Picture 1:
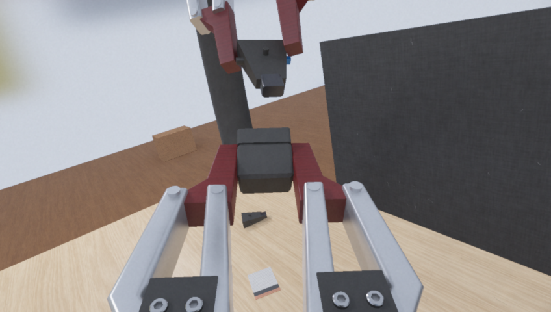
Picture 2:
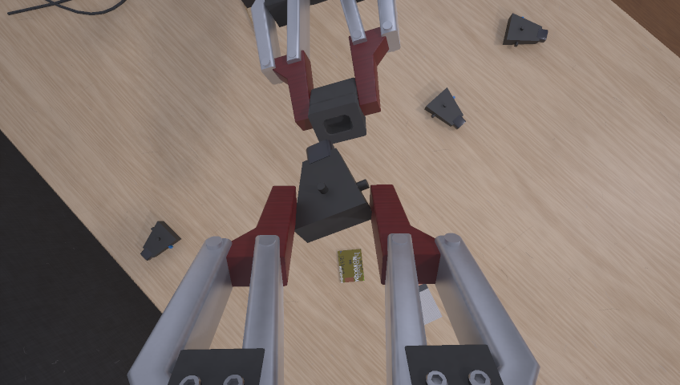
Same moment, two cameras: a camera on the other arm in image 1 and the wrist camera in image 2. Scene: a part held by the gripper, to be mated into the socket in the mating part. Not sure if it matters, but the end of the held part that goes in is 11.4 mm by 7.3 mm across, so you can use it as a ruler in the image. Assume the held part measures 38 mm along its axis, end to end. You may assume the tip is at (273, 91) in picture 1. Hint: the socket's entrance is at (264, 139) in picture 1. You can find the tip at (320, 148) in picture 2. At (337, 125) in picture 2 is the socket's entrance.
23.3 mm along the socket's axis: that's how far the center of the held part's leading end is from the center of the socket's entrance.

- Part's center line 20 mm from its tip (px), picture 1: (266, 67)
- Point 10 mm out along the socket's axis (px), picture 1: (263, 122)
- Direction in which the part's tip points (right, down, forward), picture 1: [0.18, 0.76, -0.62]
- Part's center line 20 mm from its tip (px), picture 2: (327, 184)
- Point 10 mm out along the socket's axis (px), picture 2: (337, 138)
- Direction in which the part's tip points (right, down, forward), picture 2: [-0.17, -0.79, 0.59]
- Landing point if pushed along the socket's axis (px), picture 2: (322, 116)
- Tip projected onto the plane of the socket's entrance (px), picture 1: (275, 131)

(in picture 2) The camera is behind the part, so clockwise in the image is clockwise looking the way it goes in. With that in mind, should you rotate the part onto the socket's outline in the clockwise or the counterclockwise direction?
Rotate it in the clockwise direction.

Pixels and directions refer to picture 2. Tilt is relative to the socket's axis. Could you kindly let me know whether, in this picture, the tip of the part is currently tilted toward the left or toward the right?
The tip is tilted toward the left.

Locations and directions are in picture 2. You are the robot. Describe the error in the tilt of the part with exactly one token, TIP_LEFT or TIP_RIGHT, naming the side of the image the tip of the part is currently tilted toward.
TIP_LEFT

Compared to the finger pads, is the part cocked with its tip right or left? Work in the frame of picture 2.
Left

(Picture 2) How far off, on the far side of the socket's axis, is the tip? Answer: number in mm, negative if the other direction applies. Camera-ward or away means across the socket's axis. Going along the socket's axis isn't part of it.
-4

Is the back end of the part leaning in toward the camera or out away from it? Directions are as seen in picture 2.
away

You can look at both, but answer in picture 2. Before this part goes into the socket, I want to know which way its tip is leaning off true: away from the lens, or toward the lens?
Toward the lens

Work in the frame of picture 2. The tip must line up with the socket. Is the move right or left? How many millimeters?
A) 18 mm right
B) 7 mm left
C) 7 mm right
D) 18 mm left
C

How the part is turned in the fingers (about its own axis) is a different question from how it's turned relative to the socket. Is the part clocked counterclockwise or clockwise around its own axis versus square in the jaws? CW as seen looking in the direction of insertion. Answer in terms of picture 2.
Counterclockwise

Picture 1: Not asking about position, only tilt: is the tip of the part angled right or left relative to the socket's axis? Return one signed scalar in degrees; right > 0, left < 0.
8

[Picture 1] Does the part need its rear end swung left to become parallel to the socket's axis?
No
